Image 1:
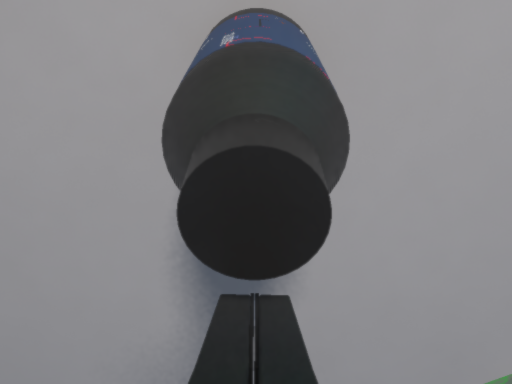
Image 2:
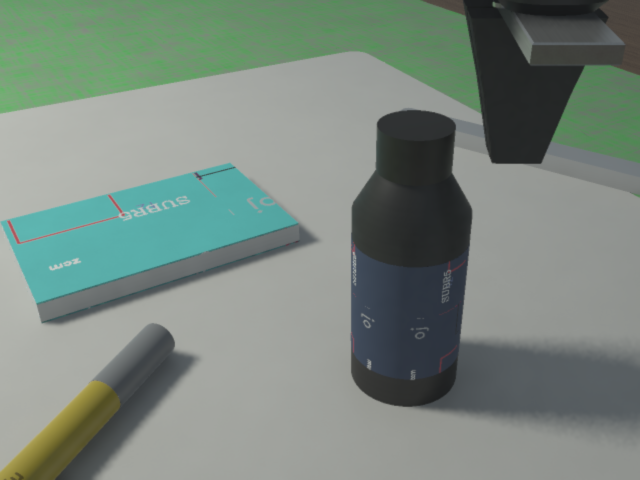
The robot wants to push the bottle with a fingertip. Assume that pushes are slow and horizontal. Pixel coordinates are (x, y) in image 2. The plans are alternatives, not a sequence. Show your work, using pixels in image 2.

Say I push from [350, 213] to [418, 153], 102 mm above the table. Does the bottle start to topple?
Center of mass: [408, 275]
The push is 102 mm up, and the edge of the base is 23 mm past the center of mass.
Tipping takes table friction over about 0.2, and most tables have more.
Answer: Yes.

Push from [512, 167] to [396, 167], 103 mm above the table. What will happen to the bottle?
Center of mass: [408, 275]
The push is 103 mm up, and the edge of the base is 23 mm past the center of mass.
Tipping takes table friction over about 0.2, and most tables have more.
Answer: It starts to tip over.
